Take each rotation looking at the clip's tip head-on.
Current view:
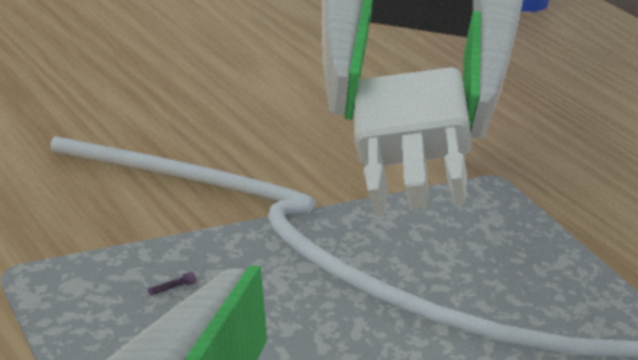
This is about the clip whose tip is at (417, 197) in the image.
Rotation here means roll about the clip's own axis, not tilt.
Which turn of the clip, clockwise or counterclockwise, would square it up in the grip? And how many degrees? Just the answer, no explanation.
Clockwise, 17°
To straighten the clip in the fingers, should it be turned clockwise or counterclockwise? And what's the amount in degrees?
Clockwise, 17°
